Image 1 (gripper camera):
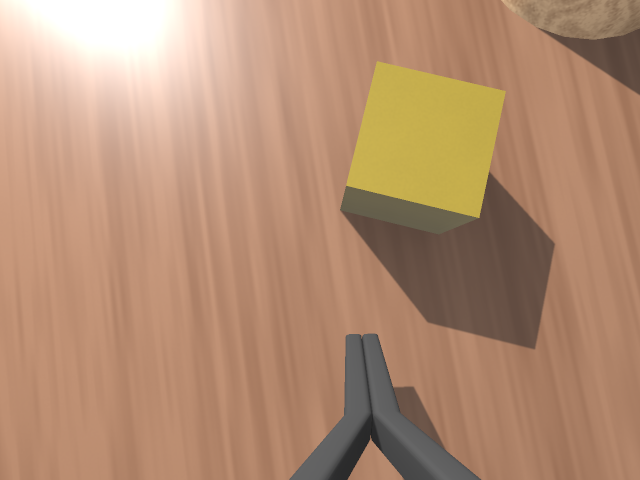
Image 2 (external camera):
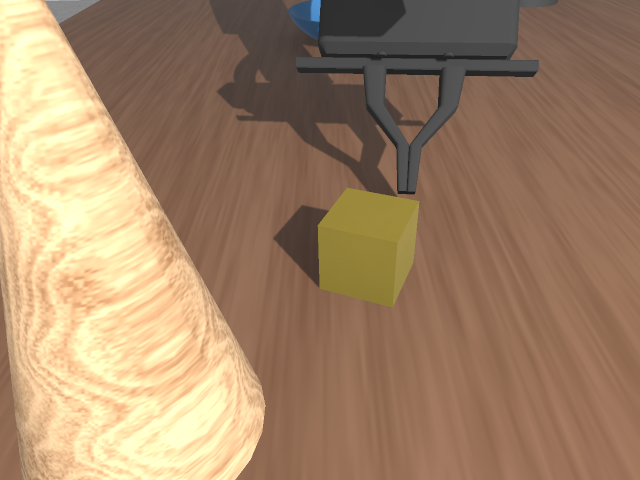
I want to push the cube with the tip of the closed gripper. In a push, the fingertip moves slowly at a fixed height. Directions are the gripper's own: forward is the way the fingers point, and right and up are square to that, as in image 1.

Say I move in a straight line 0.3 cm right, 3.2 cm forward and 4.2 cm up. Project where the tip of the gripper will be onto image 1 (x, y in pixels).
(366, 173)

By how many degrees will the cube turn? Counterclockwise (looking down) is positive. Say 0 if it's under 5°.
-27
